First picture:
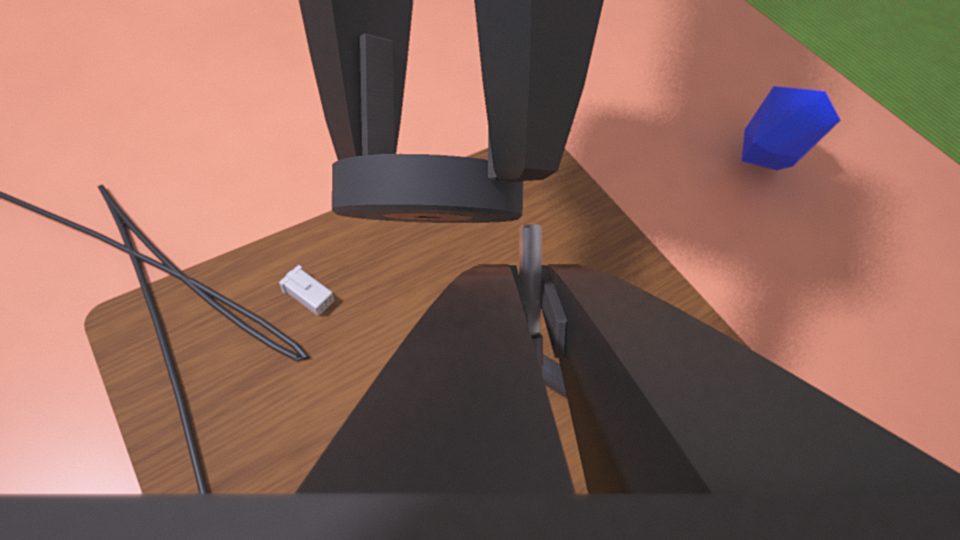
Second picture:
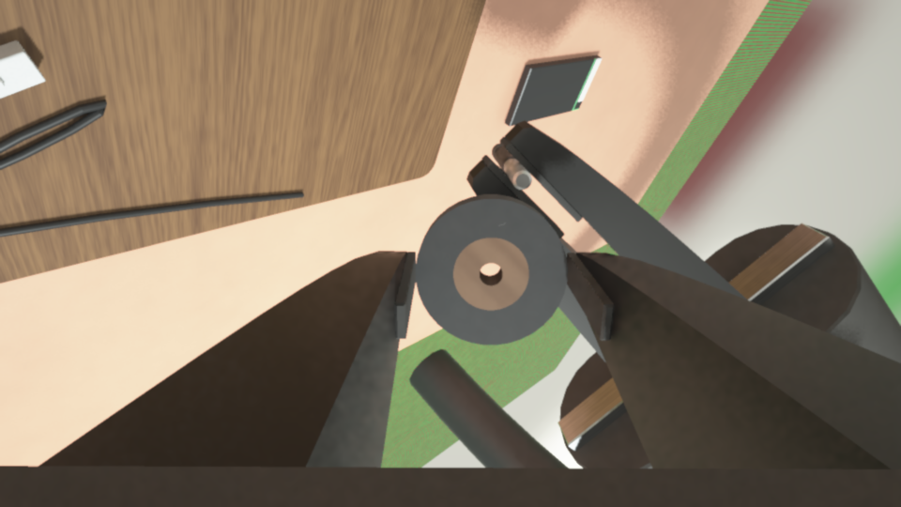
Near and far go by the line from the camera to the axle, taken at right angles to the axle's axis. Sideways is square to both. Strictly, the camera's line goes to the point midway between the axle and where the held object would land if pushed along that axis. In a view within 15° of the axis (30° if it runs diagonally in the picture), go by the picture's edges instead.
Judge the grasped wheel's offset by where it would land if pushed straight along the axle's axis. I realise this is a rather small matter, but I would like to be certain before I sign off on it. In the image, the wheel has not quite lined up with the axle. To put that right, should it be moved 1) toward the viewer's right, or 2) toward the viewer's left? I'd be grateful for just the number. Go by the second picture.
1
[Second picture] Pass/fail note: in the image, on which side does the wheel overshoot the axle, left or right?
Left
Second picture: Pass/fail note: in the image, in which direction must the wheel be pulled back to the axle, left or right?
Right
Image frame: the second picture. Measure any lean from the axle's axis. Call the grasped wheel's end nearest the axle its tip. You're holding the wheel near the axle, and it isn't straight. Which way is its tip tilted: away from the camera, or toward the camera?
away
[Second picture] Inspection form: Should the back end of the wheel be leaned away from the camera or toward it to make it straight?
The back end should be leaned 5° away from the camera.
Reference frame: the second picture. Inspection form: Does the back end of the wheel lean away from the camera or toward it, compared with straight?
The back end leans 5° toward the camera.
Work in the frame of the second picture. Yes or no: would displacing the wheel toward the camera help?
Yes
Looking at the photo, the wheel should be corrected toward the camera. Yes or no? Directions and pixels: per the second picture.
Yes
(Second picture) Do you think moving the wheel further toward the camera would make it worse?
No
